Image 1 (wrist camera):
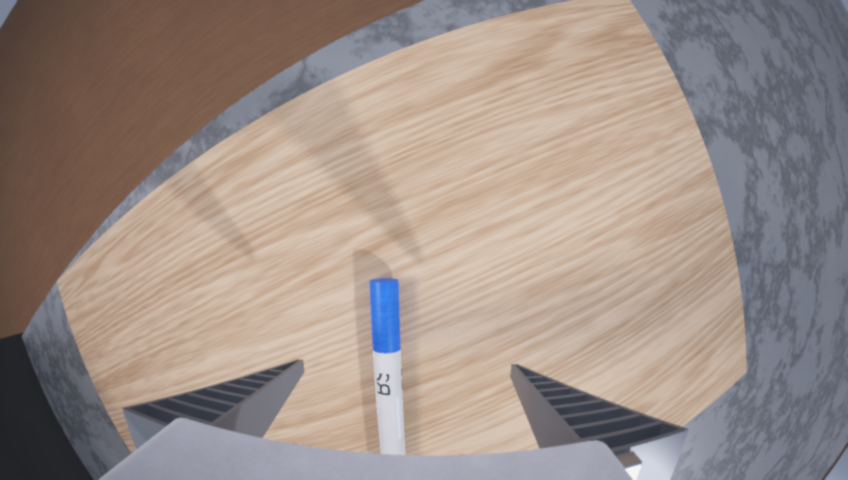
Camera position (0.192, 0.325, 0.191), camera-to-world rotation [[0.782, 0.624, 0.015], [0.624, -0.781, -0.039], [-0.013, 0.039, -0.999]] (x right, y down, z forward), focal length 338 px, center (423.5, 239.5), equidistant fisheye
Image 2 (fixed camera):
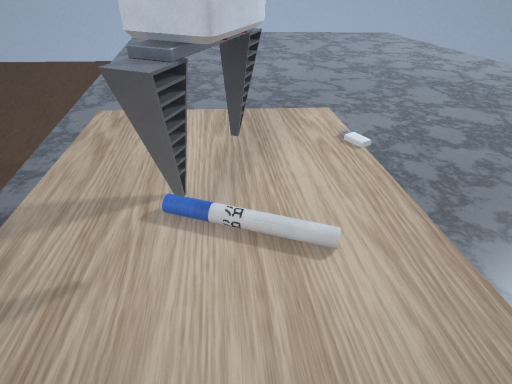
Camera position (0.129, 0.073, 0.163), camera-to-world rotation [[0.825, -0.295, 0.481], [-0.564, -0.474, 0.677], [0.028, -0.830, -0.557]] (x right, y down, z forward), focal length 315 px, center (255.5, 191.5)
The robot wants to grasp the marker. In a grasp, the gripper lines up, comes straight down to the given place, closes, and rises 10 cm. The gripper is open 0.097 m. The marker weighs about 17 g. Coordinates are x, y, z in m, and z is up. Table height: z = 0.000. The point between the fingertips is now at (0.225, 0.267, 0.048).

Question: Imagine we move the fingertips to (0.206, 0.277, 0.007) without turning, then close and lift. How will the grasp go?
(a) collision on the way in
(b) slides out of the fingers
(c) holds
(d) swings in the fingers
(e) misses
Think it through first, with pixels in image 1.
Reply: Open fingertips: (312, 305) and (481, 308)
Their height above the table: 0.007 m
Way in: clear.
The fingers overlap it by 0.010 m from their tips.
Width at the pads: 0.015 m
Once gripped, the pads press on it head-on.
Weight: about 17 g
Center of mass: (389, 393), 0.053 m horizontally from the middle of where it's gripped
The pads can hold that.
Answer: c

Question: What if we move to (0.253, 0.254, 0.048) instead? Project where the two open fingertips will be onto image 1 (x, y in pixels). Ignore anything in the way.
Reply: (337, 417) and (533, 416)

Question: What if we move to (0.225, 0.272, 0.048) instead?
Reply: (309, 358) and (517, 362)
